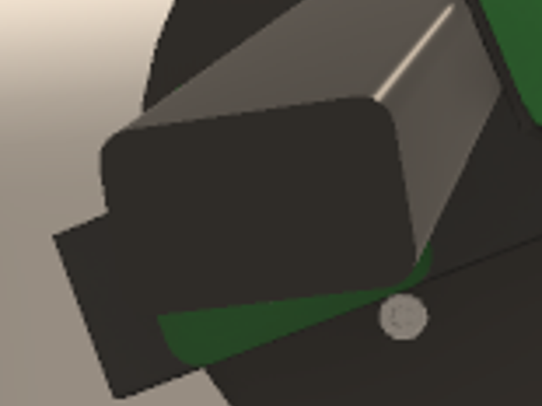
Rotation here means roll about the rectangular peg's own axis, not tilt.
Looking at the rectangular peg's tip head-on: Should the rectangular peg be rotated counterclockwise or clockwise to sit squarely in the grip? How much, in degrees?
counterclockwise, 14°
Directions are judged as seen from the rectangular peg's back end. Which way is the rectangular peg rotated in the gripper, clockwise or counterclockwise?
counterclockwise
